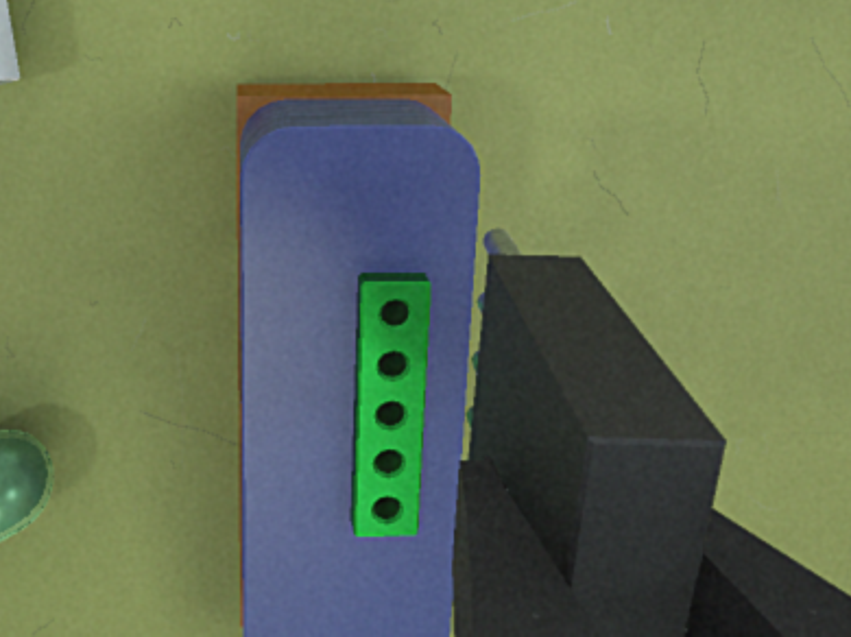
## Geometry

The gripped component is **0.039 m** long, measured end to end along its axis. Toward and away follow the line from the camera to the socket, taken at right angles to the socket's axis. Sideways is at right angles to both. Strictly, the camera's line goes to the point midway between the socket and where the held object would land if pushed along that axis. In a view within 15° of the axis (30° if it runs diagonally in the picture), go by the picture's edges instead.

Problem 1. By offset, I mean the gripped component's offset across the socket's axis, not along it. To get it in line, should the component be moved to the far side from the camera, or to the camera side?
To the far side from the camera, 12.7 mm.

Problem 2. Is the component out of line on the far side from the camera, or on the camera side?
On the camera side, 12.7 mm.

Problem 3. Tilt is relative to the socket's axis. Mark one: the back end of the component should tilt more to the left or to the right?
right

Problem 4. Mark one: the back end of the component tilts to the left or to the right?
left

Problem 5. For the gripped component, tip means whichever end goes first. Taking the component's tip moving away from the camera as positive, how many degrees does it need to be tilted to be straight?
2.1°

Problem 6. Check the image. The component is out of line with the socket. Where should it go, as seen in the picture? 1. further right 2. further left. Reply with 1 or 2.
2

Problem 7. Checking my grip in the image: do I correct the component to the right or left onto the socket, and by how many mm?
Left, 14.3 mm
